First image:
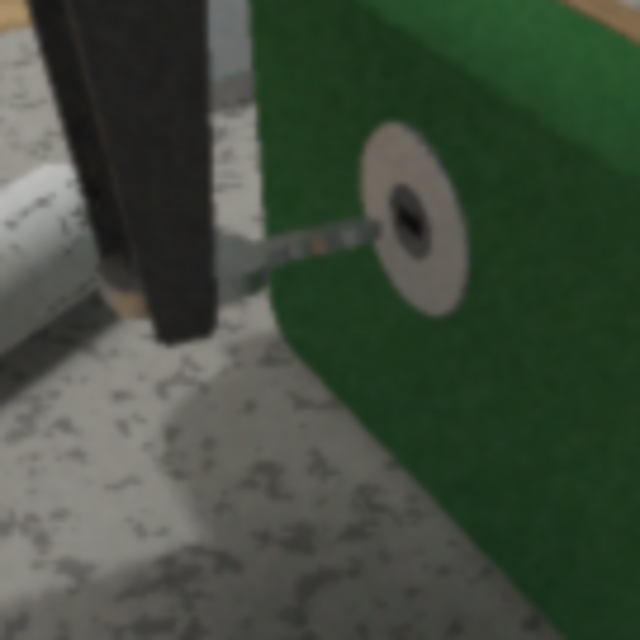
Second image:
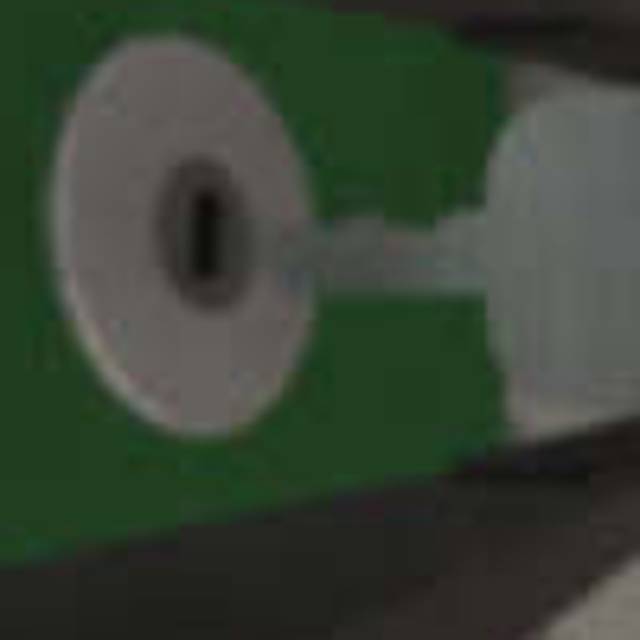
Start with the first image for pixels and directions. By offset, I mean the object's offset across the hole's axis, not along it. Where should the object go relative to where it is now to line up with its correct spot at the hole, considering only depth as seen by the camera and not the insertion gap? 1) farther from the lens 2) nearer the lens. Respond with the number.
2
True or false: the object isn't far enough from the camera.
False
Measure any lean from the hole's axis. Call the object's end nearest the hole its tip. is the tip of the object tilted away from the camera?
no
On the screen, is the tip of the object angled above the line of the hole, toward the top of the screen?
No
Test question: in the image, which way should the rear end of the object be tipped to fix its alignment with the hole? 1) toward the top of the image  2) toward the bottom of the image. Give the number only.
2
